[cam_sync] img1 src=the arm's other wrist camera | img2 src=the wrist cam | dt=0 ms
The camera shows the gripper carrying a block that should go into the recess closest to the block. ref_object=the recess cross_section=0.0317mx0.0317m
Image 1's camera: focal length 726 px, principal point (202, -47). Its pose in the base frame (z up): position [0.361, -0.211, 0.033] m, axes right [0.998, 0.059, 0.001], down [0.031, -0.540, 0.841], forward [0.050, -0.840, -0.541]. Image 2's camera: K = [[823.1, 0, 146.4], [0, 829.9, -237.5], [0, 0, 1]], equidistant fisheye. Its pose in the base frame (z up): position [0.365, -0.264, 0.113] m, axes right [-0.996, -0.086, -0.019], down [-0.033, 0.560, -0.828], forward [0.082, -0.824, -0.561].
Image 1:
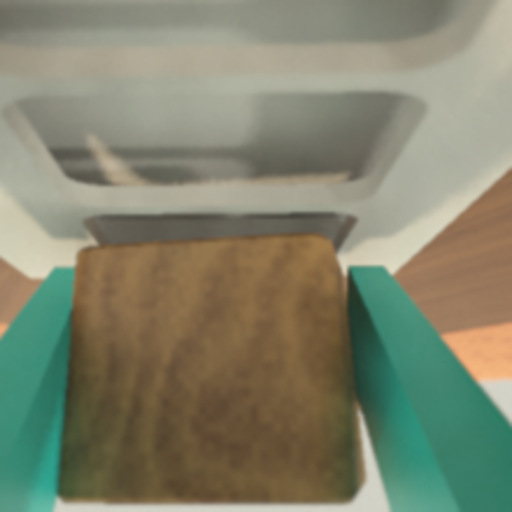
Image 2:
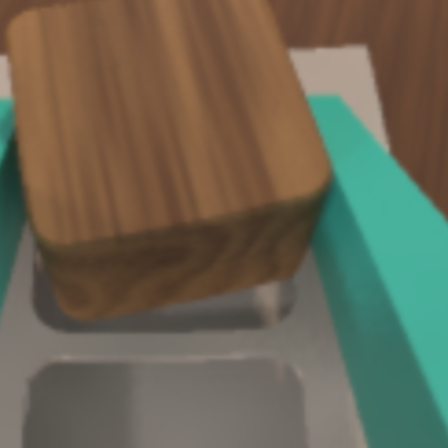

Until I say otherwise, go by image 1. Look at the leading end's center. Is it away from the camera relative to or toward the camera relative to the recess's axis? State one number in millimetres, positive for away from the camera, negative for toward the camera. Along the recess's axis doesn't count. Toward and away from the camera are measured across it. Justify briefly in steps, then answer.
Image 1: leading end at (220, 262), recess at (220, 242)
Image 2: leading end at (162, 196), recess at (162, 217)
Let g be the gap along the axis, d the offset away from image 1's camera, and s the offset to the right in image 1
s ≈ 0.0 mm
In image 1 it looks 2.4 mm out along the axis: 0.98 g + 0.19 d = 2.4
In image 2 it looks 2.8 mm out along the axis: 0.41 g + 0.91 d = 2.8
Solving: g = 2.0 mm, d = 2.2 mm
So: 2.2

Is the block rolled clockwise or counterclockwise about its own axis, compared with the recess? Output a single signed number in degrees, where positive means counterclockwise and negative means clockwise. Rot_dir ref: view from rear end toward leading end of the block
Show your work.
Across its leading end, its midline runs from (113, 268) to (333, 256)
Matched to the recess, that would run from (108, 264) to (333, 260)
So it's rolled about 11° counterclockwise
So: 11

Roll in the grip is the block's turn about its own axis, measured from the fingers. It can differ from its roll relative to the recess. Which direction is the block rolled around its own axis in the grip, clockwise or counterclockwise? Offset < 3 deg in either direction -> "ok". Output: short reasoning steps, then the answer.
Across its leading end, its midline runs from (113, 268) to (333, 256)
Square in the fingers, that would run from (108, 264) to (333, 260)
So it's rolled about 12° counterclockwise
So: counterclockwise
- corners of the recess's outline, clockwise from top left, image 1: (75, 214), (363, 211), (330, 264), (114, 265)
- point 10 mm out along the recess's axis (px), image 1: (221, 330)
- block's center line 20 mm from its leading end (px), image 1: (225, 449)
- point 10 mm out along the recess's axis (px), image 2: (161, 183)
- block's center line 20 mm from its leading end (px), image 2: (159, 117)
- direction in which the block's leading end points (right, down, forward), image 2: [0.03, 0.82, 0.57]
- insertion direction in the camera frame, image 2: [0.02, 0.83, 0.56]
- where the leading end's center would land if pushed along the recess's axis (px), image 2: (162, 202)
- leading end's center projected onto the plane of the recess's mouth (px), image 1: (220, 245)
